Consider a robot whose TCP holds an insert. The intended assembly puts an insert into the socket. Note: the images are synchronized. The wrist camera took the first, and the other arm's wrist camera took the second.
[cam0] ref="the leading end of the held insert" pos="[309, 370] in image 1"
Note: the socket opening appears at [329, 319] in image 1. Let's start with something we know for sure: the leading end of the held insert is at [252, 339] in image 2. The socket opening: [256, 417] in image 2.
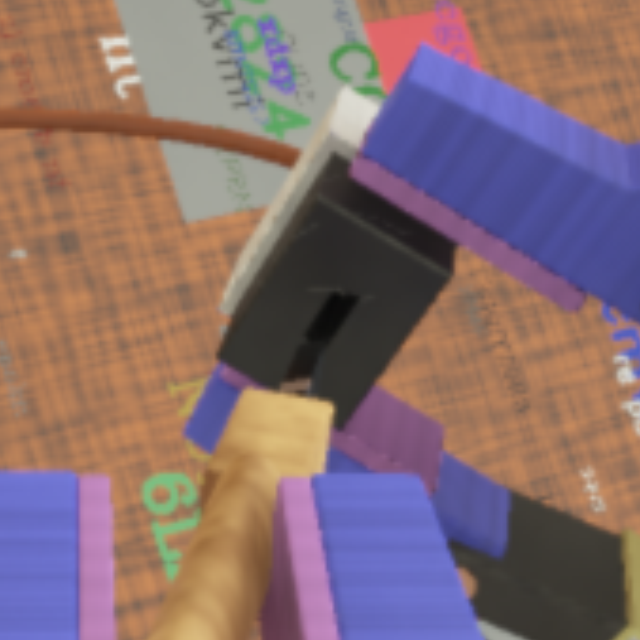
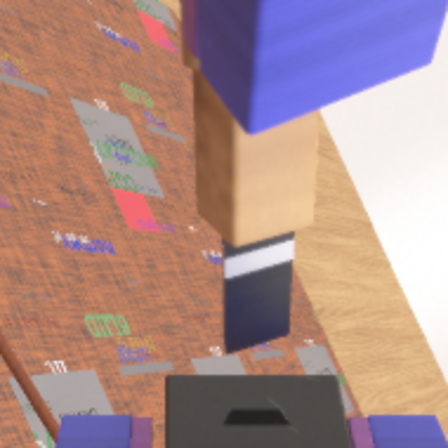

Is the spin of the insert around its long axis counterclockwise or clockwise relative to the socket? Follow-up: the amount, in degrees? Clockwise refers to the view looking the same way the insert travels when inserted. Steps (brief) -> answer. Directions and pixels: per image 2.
Across its leading end, its midline runs from [221, 348] to [281, 329]
Matched to the socket, that would run from [217, 340] to [286, 337]
So it's rolled about 24° counterclockwise
So: counterclockwise, 24°

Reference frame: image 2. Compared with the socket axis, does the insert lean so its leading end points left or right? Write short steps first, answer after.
Leading end at [252, 339]
10 mm back along its center line: [253, 251]
If it were straight, that would be at [259, 254]
The difference has a component of 6.3 px left
At about 10.47 px/mm, that's 6.3 / 10.47 = 0.6 mm
Its rear end leans asin(0.6 / 10) = 3° that way, so its leading end points right
So: right
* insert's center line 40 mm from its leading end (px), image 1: [214, 603]
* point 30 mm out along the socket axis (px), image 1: [294, 457]
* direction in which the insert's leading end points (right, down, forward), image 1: [0.29, -0.57, 0.77]
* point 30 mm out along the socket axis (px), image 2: [281, 160]
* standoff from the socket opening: 10.5 mm
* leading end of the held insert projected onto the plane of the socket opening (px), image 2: [245, 415]
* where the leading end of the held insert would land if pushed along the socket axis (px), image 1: [320, 327]
